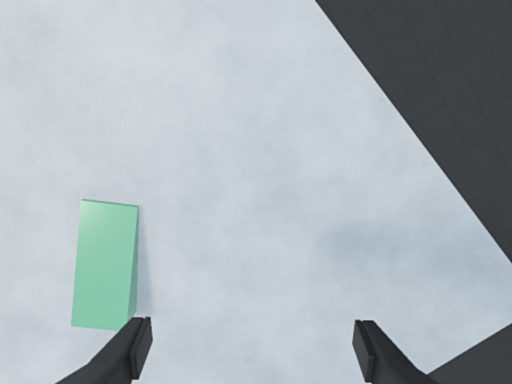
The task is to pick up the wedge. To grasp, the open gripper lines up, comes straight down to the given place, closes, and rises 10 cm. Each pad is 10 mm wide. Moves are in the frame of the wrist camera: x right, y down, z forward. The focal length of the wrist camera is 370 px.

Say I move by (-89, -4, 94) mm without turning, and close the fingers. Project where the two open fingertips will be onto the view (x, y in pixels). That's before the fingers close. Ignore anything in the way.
(44, 261) and (157, 263)

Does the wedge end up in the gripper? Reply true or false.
false

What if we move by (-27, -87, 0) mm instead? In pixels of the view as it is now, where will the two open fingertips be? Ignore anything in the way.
(71, 63) and (271, 66)
